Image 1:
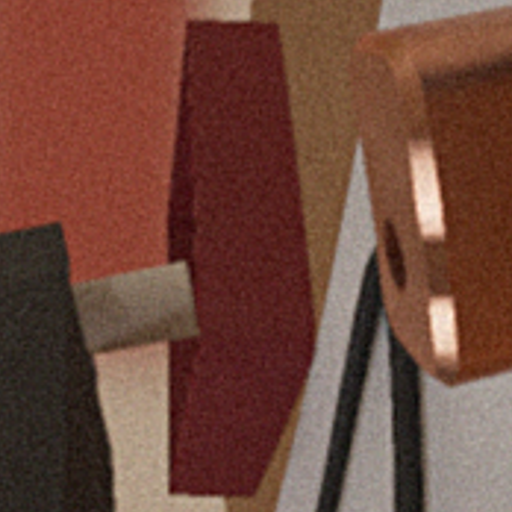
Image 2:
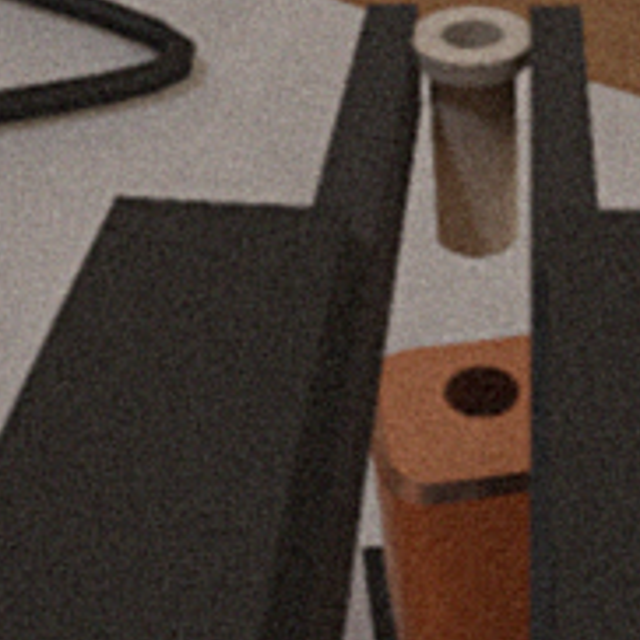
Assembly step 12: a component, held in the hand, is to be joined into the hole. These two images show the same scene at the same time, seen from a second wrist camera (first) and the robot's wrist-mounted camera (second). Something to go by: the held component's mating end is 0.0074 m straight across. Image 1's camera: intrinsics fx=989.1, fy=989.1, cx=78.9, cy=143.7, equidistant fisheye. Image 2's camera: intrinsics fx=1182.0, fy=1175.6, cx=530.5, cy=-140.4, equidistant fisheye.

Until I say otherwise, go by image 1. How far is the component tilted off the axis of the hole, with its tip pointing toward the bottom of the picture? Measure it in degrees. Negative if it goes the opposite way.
0
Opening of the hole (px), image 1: [394, 255]
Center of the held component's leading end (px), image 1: [191, 298]
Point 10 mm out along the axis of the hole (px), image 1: [297, 276]
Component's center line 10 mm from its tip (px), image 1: [92, 317]
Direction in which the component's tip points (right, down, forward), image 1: [0.98, -0.20, -0.07]
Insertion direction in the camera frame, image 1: [0.98, -0.20, -0.06]
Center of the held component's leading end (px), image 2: [477, 232]
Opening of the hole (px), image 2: [481, 391]
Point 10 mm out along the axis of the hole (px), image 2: [479, 319]
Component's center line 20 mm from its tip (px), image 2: [472, 39]
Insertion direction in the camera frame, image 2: [0.00, 0.94, 0.34]
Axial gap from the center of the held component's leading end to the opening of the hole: 20.6 mm
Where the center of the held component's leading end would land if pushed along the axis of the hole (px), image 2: [481, 391]
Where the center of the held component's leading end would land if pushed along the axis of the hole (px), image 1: [394, 255]
